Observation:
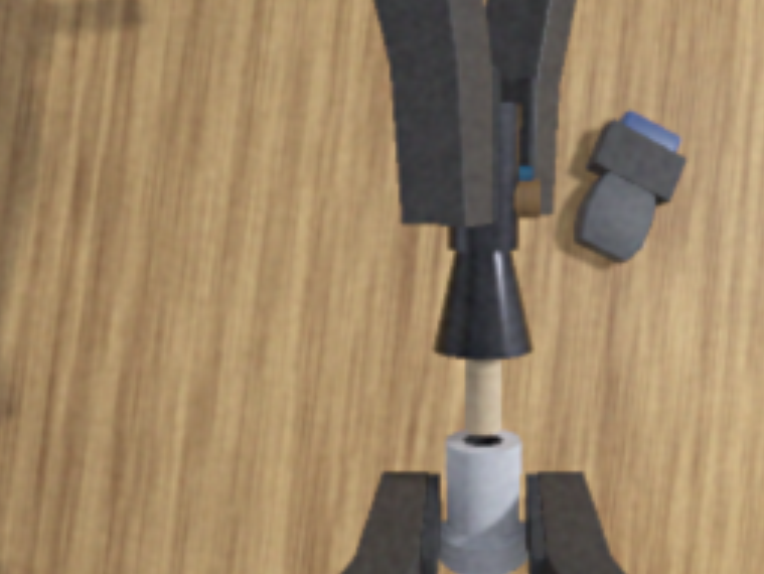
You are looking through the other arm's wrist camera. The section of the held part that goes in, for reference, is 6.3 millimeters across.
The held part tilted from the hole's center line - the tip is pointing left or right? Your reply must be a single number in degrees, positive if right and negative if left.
0
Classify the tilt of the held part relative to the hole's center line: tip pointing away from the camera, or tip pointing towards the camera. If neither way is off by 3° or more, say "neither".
neither
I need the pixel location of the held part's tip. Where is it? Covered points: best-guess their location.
x=483, y=429
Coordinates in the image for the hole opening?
x=483, y=440
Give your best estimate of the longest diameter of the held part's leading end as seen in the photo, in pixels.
35 px
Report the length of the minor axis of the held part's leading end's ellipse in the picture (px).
11 px
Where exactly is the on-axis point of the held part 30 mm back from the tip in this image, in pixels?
x=483, y=259
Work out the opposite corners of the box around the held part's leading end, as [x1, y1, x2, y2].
[465, 423, 500, 435]
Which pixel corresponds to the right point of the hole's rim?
x=502, y=440
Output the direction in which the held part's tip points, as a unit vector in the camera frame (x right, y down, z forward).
[0.00, 0.97, 0.26]
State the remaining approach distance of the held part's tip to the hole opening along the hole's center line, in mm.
2.0 mm
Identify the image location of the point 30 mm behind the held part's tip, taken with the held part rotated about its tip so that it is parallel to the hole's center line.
x=483, y=259
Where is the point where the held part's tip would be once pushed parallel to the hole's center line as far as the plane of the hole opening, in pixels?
x=483, y=440
